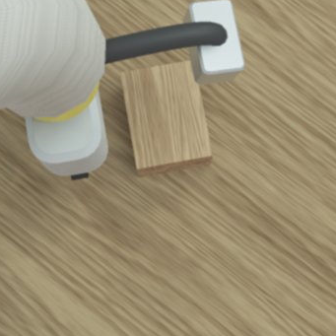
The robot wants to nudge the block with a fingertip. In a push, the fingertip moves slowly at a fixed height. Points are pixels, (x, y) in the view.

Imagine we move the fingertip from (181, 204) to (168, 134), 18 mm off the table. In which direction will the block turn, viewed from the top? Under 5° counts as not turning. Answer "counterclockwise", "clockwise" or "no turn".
no turn
